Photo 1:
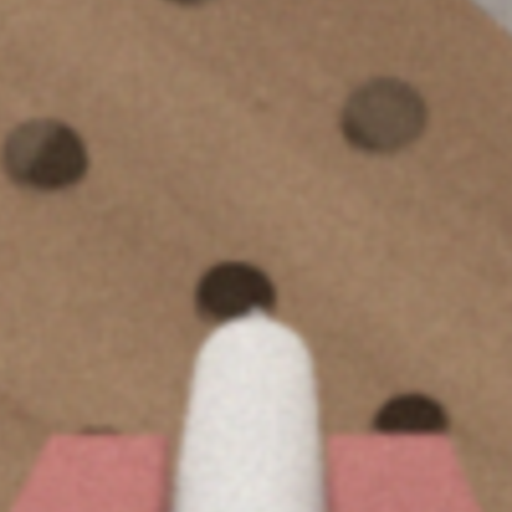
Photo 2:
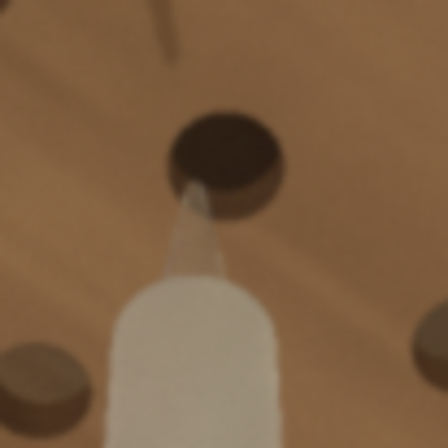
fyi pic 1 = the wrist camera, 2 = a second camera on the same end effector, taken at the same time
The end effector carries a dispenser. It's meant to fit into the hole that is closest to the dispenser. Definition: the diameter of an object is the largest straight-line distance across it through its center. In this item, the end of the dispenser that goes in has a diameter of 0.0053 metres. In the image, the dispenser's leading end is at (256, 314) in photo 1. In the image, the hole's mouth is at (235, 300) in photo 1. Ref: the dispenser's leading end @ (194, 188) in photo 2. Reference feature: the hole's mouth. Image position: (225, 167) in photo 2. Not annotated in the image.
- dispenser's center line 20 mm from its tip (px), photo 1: (254, 382)
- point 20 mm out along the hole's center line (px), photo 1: (229, 385)
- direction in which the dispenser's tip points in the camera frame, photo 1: [0.00, -0.32, 0.95]
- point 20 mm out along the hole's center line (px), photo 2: (228, 307)
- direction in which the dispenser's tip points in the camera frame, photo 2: [0.00, -0.61, 0.80]
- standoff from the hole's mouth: 3.5 mm
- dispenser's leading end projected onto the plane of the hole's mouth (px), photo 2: (195, 166)
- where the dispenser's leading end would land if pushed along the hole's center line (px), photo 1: (256, 301)

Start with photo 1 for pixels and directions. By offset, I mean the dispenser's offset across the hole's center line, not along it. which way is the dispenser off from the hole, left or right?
right

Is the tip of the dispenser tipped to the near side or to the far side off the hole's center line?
far side

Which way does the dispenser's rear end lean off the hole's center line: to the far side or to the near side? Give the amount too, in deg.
5 deg to the near side
